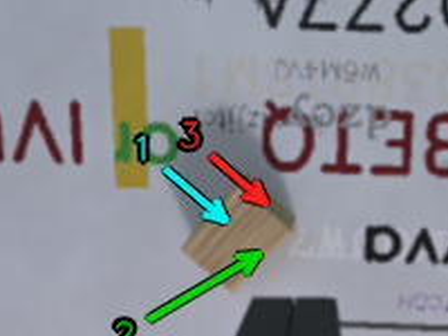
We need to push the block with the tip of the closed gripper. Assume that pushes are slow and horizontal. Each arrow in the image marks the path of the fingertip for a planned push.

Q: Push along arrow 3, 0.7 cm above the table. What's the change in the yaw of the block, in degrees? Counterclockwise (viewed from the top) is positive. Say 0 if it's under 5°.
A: -48
